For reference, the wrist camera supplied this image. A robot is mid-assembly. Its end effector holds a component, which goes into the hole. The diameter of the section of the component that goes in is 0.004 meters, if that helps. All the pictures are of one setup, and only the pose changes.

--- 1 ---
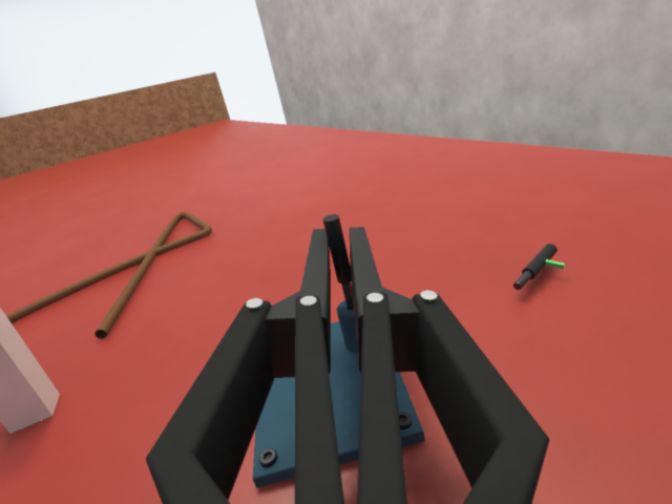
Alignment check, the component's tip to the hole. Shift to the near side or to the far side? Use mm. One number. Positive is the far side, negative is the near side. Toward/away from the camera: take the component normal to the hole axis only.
0.0
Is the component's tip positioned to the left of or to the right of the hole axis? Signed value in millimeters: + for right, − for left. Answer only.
0.1
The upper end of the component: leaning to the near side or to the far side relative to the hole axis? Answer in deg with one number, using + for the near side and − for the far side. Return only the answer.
0
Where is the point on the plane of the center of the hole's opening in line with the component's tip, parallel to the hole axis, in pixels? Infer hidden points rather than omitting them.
[351, 306]
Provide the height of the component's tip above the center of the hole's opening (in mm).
1.5 mm

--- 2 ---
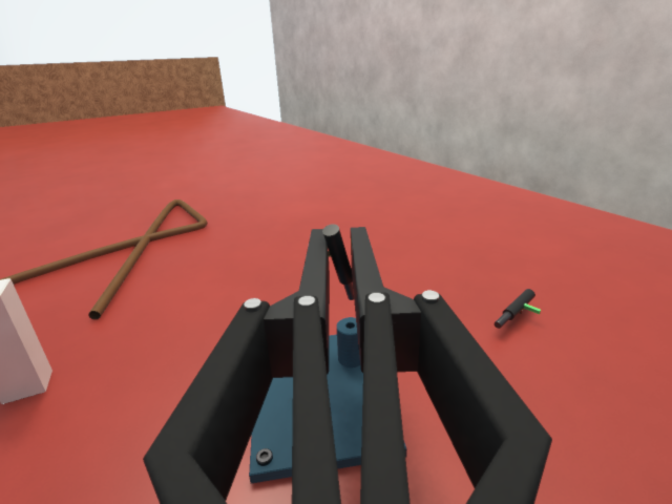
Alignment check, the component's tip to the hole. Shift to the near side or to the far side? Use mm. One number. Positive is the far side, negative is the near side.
1.9
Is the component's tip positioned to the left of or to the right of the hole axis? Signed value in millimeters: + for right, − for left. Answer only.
1.2
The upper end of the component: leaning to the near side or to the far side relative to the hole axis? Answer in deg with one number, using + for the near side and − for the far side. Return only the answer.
17
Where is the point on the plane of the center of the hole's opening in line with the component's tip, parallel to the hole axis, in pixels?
[352, 327]
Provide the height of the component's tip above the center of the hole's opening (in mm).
16.9 mm

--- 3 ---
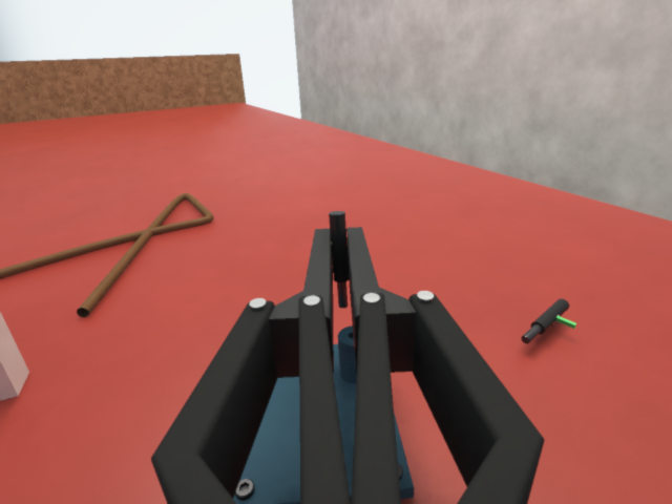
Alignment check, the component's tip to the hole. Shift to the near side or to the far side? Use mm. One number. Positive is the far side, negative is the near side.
-9.5
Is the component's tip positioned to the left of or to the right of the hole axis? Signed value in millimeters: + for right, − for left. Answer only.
-3.9
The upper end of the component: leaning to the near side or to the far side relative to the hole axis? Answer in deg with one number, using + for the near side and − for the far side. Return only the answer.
-7
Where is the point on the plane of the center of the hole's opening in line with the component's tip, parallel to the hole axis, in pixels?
[343, 321]
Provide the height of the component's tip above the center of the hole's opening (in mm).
7.6 mm

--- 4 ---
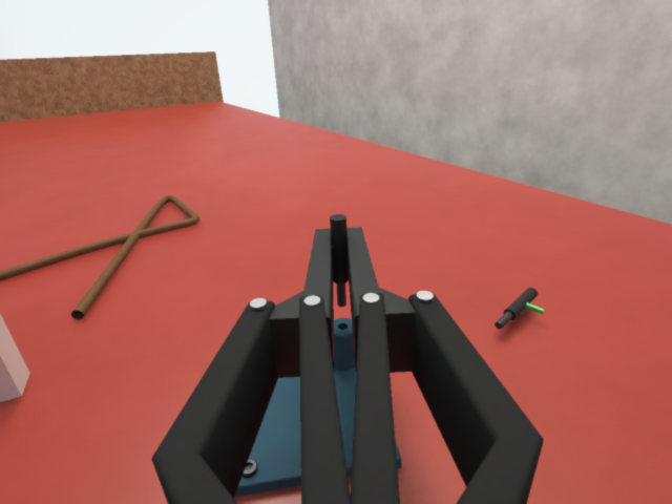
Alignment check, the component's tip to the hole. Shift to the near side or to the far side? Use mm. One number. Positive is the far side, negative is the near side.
0.0
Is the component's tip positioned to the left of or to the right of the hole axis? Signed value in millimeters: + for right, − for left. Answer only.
0.0
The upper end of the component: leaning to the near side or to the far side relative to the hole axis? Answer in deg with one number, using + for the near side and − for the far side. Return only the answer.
0
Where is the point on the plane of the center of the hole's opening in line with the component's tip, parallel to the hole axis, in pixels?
[342, 326]
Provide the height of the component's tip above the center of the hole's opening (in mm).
11.5 mm
